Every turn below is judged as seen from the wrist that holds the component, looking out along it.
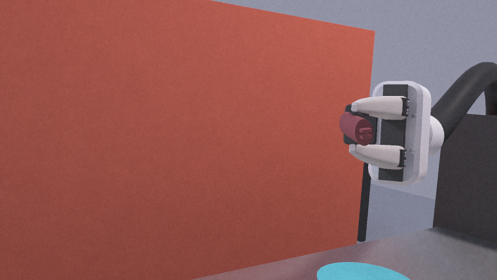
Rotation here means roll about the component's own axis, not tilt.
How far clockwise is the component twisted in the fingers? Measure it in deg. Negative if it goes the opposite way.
10
